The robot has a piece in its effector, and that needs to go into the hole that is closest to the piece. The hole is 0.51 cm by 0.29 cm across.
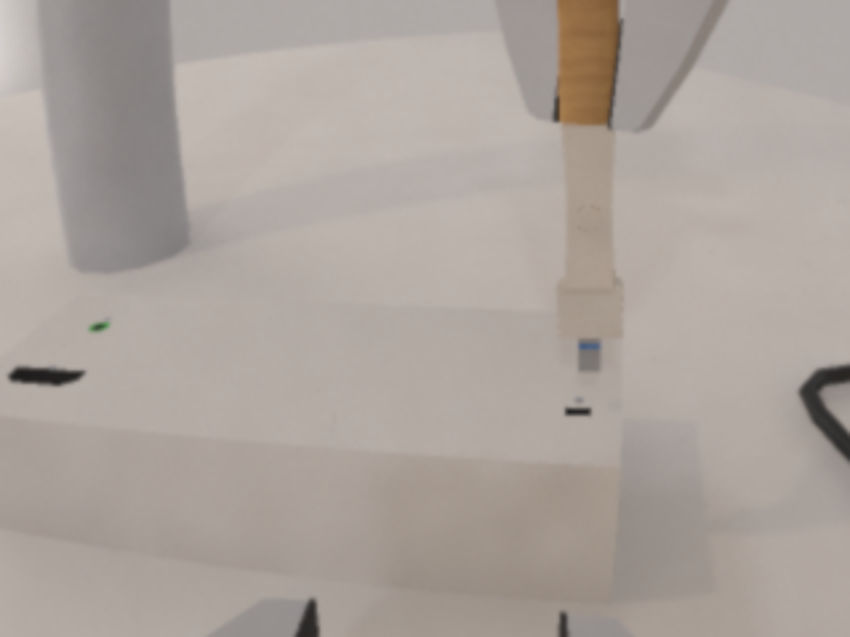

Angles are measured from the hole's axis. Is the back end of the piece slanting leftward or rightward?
It slants leftward.

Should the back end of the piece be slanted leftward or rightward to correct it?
It should be slanted rightward.

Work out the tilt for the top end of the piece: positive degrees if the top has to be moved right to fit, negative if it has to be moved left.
+2°

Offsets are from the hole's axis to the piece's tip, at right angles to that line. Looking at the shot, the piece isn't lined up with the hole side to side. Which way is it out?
Right
